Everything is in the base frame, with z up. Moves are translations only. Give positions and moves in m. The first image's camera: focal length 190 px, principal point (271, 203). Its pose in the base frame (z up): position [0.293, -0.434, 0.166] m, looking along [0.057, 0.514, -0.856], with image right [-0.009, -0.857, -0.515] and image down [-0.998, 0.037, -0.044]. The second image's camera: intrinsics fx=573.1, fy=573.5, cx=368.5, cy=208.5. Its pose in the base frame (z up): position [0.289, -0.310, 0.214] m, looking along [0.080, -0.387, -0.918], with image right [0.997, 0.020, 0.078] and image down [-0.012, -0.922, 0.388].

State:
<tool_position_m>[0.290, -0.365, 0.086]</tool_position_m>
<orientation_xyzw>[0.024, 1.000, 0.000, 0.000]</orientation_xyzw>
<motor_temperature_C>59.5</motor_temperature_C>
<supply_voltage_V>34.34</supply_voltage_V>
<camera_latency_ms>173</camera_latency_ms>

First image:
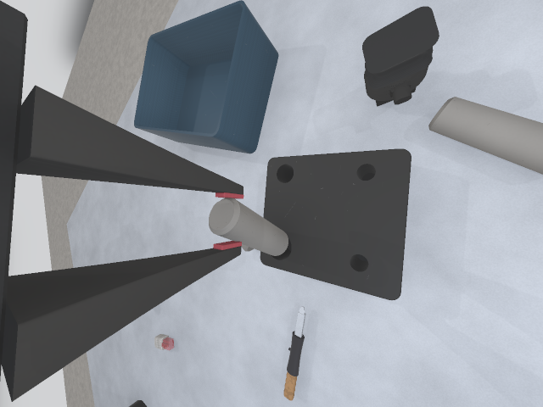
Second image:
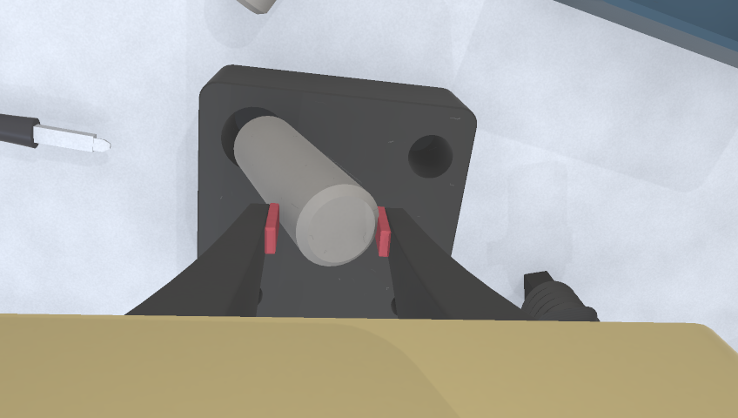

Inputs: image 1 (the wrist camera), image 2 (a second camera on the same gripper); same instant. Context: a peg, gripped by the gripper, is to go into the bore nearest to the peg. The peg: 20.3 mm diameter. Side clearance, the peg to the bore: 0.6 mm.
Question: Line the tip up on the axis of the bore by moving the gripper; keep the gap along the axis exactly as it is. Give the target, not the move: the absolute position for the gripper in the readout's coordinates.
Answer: [0.287, -0.364, 0.086]
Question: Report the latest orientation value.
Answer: [0.024, 1.000, 0.000, 0.000]
